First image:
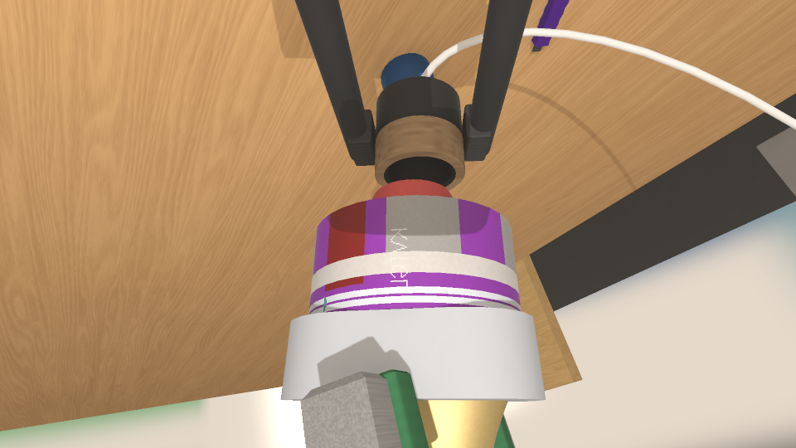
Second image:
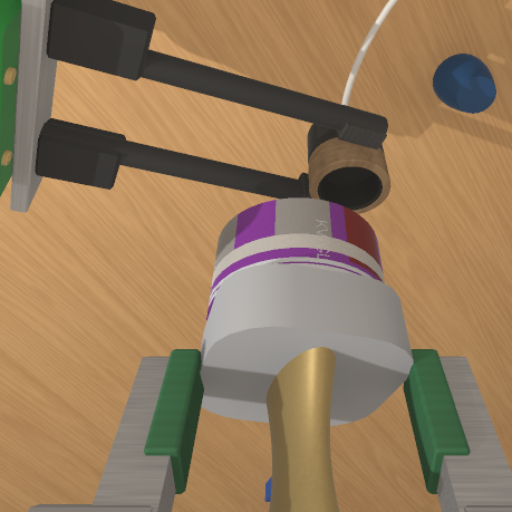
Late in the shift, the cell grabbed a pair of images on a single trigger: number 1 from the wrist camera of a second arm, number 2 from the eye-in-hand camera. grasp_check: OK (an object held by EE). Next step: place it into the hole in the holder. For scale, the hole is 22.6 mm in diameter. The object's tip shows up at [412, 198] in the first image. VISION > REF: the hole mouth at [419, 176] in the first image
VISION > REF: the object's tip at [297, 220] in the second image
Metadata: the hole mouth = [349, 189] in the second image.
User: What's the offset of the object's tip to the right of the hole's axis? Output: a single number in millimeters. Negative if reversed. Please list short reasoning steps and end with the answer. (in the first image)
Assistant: Tip at [412, 198], hole at [419, 176]
Gap along the axis ≈ 19.3 mm
Pushed straight in, it lands at [411, 140]
Its miss has a component of 7.6 px to the left
Scale that way ≈ 3.14 px/mm
Offset = 7.6 / 3.14 = 2.4 mm
Answer: -2.4
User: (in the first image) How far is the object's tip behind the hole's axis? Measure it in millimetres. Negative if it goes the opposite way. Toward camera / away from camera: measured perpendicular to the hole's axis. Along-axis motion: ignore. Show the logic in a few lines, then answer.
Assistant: The first image: tip at [412, 198], hole at [419, 176]
The second image: tip at [297, 220], hole at [349, 189]
Let g be the gap along the axis, d the offset away from the first image's camera, and s the offset to the right in the first image
s ≈ -2.4 mm
In the first image it looks 6.1 mm out along the axis: 0.86 g + 0.51 d = 6.1
In the second image it looks -18.9 mm across the axis (right is positive): 0.85 d + 0.53 s = -18.9
Solving: g = 19.4 mm, d = -20.7 mm
Answer: -20.7
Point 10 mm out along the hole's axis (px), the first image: [420, 202]
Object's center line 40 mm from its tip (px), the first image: [414, 347]
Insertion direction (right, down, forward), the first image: [0.00, -0.92, 0.40]
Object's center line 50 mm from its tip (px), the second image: [298, 376]
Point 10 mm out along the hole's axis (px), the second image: [352, 210]
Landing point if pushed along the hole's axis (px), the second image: [296, 178]
